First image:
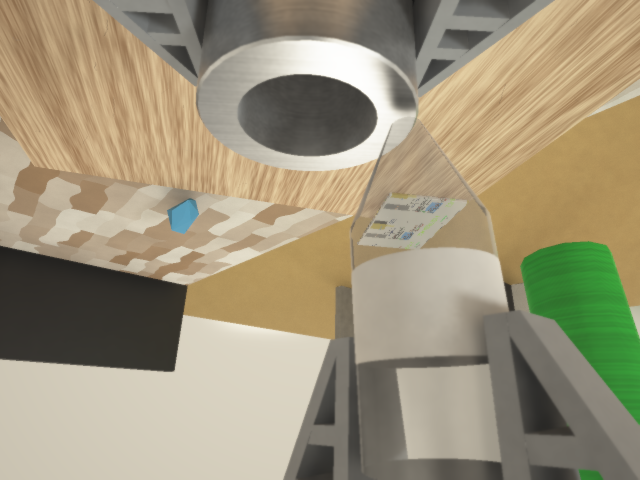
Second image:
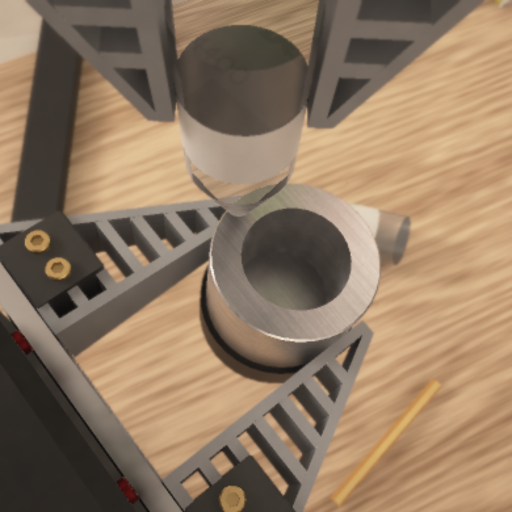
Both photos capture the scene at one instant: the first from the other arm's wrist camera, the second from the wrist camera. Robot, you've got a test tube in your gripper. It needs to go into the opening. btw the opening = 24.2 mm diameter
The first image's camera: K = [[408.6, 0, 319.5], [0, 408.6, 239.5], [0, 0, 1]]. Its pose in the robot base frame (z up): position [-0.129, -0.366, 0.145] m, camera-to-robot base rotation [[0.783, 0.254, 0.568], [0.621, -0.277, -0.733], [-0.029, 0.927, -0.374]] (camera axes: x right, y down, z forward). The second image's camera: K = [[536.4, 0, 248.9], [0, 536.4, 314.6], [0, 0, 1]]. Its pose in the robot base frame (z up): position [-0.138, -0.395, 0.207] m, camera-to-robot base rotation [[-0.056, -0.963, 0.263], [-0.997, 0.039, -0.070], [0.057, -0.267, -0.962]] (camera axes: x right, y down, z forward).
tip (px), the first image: (405, 126)
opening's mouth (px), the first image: (307, 121)
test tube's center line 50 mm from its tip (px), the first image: (445, 467)
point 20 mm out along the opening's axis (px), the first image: (303, 230)
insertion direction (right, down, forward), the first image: [0.02, -0.95, 0.30]
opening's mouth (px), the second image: (296, 257)
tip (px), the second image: (238, 206)
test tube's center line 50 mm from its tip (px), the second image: (245, 7)
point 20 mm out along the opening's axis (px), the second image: (317, 211)
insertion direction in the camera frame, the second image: [-0.11, 0.32, 0.94]
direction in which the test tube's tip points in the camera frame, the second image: [-0.04, 0.31, 0.95]
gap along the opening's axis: 2.3 mm
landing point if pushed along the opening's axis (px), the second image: (237, 211)
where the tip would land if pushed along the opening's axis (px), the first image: (405, 114)

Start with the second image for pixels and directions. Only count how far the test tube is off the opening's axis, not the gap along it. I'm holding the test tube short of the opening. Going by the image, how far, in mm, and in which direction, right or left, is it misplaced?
15.3 mm, left

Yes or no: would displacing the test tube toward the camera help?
Yes

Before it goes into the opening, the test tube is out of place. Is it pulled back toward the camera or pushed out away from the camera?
Pushed out

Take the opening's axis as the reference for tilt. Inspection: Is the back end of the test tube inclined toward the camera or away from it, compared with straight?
The back end is inclined 1.5° toward the camera.

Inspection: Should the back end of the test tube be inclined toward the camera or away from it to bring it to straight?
The back end should be inclined 1.5° away from the camera.

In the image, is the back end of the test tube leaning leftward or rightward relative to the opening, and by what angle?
Leftward, 3.8°

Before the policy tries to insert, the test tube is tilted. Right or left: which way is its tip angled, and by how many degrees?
Right, 3.8 degrees
